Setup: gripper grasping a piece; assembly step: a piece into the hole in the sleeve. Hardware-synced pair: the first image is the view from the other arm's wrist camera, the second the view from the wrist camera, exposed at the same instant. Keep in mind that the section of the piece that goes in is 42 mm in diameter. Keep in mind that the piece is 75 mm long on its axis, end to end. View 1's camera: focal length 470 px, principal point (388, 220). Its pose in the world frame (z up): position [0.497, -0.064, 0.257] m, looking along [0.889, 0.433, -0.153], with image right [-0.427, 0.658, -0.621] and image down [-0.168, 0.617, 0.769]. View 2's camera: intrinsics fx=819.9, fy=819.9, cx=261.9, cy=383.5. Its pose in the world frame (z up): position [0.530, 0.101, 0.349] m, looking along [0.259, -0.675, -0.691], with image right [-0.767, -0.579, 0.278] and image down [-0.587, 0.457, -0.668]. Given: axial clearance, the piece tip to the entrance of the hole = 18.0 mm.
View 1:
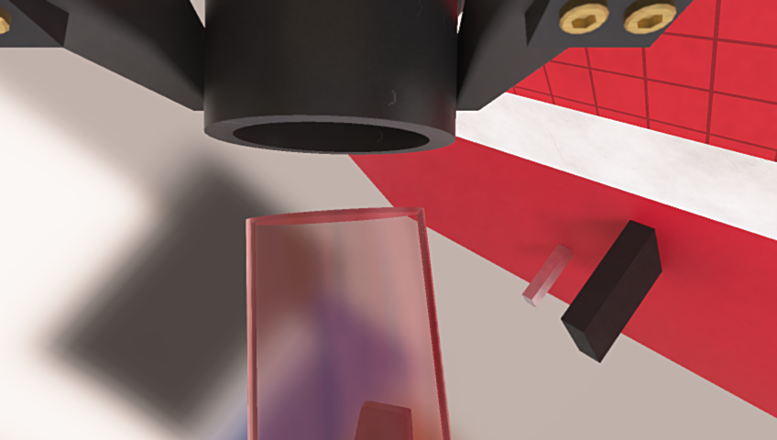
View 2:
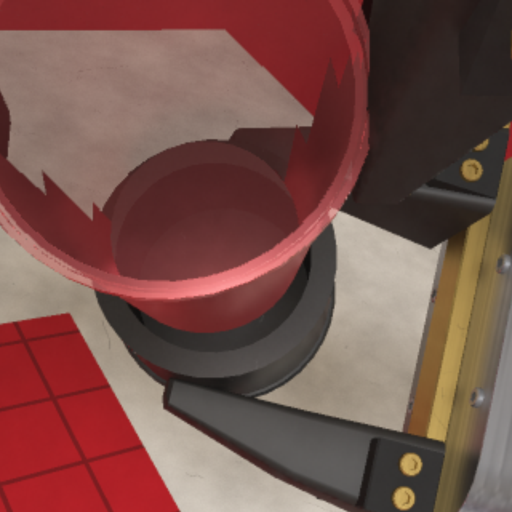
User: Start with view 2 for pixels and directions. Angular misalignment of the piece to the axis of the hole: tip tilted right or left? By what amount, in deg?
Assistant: 0 degrees
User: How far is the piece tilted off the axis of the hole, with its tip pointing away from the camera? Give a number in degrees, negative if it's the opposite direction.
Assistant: 6
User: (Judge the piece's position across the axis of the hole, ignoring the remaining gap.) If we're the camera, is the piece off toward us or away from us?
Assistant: toward us
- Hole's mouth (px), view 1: (333, 140)
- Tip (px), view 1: (336, 215)
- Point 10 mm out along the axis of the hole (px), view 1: (332, 181)
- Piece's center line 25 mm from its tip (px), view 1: (343, 319)
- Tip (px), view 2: (205, 234)
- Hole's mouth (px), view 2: (213, 255)
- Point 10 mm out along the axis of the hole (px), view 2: (209, 242)
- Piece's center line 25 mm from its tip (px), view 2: (196, 202)
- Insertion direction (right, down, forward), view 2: [0.03, 0.15, 0.99]
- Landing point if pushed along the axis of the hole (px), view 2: (212, 260)
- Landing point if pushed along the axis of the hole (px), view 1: (338, 139)
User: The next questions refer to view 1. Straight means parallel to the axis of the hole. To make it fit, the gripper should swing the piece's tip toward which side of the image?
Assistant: Right
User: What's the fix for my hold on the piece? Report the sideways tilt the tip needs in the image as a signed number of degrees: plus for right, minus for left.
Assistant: 5°
